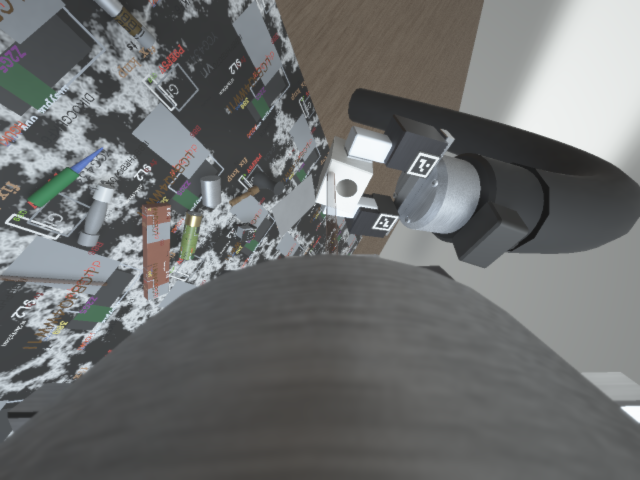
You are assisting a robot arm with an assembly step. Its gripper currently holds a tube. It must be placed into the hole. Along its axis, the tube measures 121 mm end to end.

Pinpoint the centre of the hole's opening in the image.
(346, 188)

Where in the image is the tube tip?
(330, 175)

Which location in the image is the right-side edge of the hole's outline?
(357, 189)

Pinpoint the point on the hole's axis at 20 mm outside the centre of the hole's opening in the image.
(345, 208)

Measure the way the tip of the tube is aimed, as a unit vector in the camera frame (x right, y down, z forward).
[-0.01, -0.62, 0.78]

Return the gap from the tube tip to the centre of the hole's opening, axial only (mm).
2 mm

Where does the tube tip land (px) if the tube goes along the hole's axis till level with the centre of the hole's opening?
(331, 173)

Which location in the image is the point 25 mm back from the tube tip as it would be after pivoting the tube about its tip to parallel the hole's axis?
(327, 200)

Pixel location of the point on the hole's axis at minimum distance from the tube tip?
(346, 190)

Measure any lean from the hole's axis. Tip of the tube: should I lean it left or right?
Right.

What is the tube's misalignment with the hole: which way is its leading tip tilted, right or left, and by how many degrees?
Left, 4.2 degrees

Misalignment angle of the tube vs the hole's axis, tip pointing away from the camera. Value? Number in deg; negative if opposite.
5.4

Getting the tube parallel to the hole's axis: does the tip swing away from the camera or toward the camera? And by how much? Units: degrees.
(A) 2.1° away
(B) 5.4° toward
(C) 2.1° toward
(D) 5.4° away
B

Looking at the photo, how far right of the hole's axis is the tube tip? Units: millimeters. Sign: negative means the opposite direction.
-10

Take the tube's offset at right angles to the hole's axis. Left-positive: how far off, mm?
10 mm

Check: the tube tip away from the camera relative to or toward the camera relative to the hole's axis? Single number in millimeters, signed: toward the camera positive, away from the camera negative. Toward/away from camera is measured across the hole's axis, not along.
10

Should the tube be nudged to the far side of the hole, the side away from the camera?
Yes
